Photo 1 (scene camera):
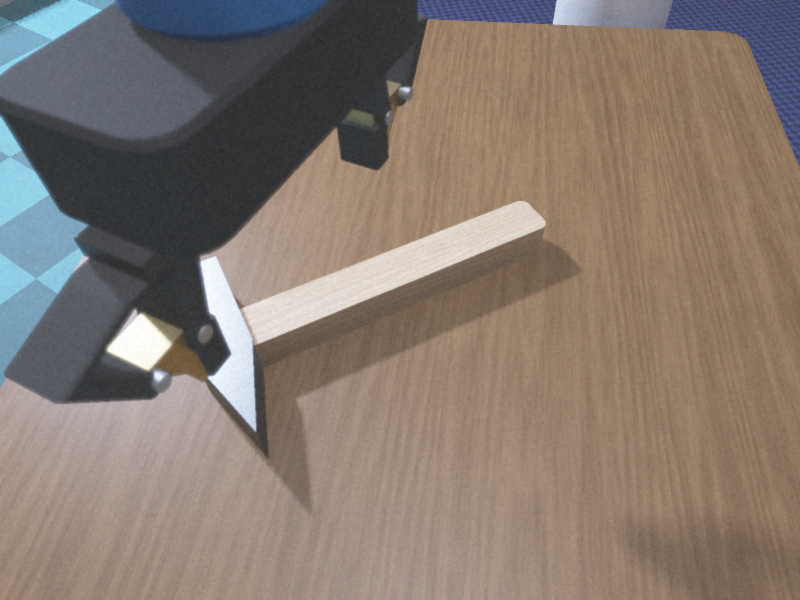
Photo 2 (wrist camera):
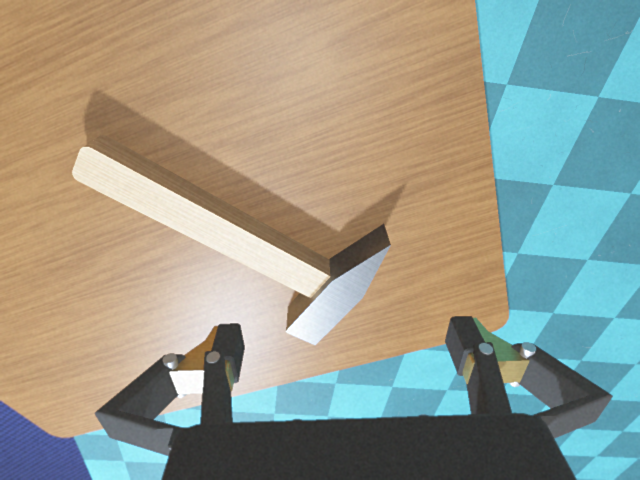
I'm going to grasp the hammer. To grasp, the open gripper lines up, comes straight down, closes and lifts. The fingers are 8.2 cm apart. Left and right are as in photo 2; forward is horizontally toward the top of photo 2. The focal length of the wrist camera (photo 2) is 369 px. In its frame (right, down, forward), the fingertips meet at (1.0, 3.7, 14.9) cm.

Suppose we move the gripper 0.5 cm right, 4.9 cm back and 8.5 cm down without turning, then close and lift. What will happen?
It's held firmly, and lifts cleanly.
